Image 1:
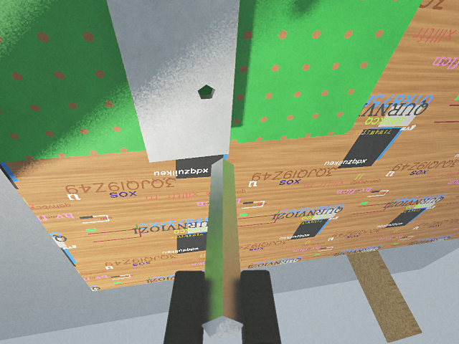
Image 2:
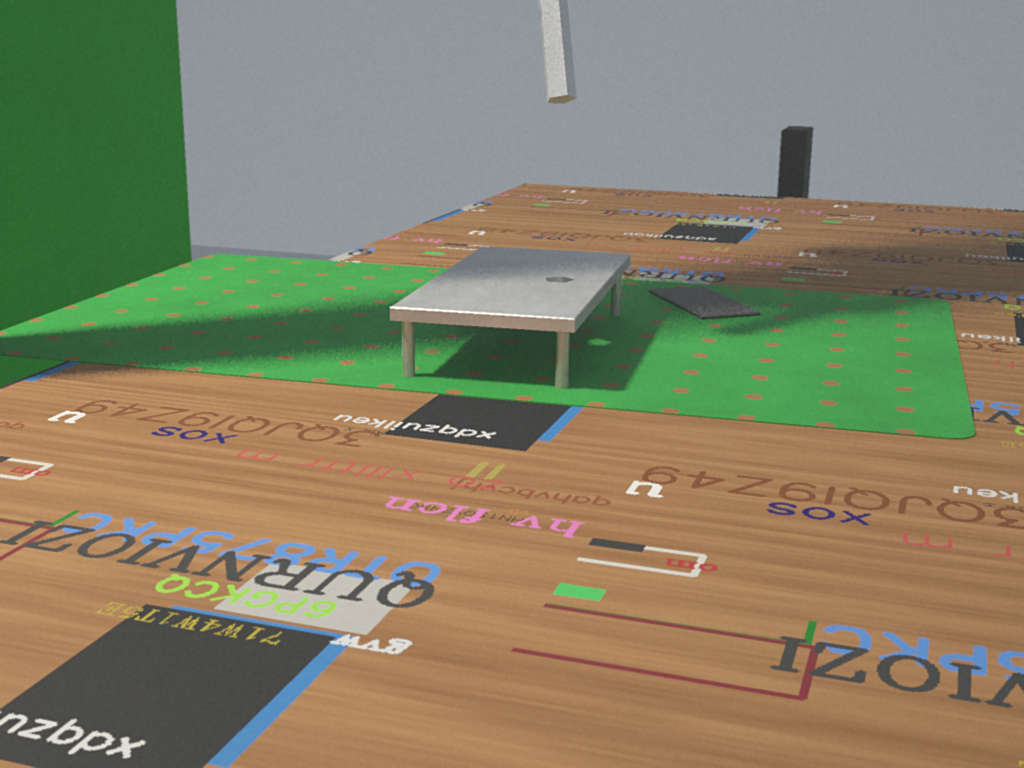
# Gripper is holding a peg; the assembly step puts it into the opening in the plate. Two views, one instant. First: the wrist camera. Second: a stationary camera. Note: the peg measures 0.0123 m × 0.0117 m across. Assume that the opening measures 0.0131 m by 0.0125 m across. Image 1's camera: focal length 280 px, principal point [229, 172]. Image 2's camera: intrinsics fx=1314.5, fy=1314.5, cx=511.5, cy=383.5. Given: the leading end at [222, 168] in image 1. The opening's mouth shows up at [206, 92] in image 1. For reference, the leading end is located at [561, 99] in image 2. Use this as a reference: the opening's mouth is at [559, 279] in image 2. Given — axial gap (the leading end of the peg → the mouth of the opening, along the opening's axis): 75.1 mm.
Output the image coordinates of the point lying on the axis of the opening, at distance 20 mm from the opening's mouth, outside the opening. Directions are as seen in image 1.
[210, 110]

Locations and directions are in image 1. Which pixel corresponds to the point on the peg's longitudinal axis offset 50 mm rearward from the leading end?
[222, 233]

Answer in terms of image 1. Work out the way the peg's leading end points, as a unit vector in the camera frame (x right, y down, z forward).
[-0.02, -0.54, 0.84]

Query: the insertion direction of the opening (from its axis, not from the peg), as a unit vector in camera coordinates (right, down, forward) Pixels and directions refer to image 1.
[-0.19, -0.77, 0.61]

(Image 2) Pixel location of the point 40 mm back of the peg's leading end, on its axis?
[552, 5]

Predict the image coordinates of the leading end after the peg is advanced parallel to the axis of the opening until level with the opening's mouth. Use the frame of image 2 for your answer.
[557, 277]

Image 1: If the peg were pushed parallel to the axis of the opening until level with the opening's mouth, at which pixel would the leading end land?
[204, 88]

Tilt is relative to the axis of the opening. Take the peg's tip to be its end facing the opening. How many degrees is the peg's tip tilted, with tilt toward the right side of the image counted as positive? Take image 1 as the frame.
7°

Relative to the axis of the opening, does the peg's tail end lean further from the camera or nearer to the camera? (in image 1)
Nearer

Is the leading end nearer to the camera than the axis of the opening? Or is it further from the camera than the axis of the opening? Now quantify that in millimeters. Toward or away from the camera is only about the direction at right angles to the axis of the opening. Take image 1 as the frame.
Nearer, 3.8 mm

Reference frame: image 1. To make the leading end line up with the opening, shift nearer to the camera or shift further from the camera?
Further

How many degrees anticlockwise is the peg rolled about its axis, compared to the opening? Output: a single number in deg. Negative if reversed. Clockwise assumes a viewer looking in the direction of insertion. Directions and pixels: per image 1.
0

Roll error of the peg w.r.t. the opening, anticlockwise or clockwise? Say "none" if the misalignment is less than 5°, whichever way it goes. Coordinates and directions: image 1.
none

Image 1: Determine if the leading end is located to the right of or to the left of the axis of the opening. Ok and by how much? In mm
Left, 0.7 mm

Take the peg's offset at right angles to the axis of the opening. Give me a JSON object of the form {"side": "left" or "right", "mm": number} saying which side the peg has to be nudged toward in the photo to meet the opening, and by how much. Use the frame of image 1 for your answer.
{"side": "right", "mm": 0.7}

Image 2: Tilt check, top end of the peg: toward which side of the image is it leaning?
Left

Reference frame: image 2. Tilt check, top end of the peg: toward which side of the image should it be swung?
Right
